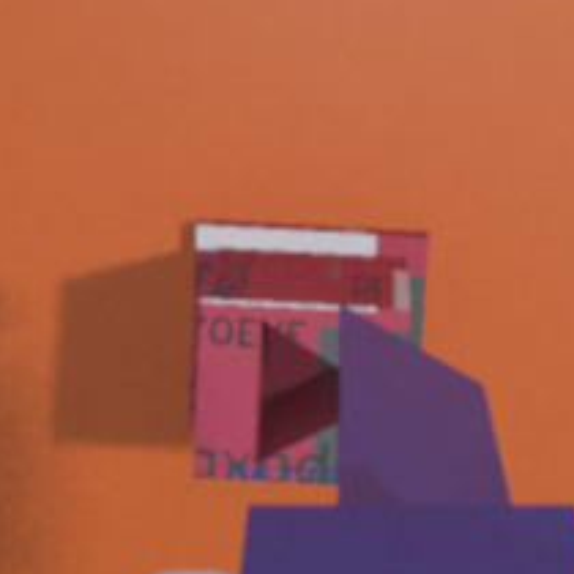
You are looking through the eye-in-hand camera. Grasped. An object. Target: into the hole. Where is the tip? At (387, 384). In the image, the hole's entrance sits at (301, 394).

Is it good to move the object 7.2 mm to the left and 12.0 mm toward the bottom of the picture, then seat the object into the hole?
No. Twist the object 3° clockwise, as seen from its tail end. Then make that move, and guide it straight in.

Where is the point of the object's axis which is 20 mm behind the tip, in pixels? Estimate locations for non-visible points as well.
(394, 472)

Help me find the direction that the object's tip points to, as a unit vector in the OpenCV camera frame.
[-0.04, -0.18, 0.98]

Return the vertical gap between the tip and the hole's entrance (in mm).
41.2 mm

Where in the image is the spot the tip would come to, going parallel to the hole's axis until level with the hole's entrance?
(384, 258)

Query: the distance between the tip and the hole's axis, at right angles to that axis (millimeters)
14.0 mm
